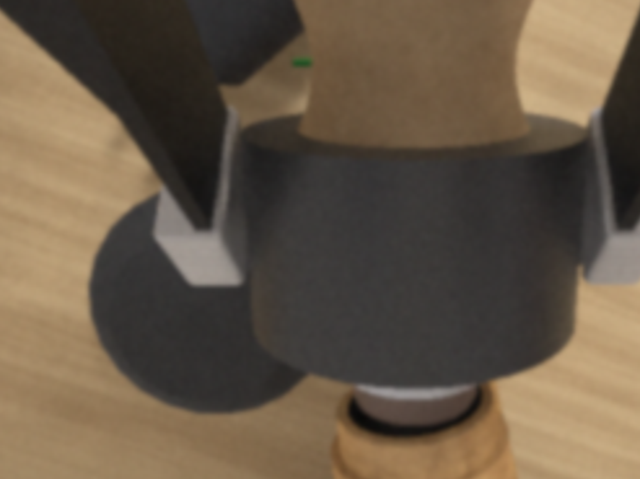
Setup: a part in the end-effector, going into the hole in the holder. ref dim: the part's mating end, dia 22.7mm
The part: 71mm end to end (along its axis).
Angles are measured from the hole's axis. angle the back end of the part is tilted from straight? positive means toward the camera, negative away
+1.6°
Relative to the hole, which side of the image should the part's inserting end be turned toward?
Right
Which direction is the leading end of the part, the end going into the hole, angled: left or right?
left
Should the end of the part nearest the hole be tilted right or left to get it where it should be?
right
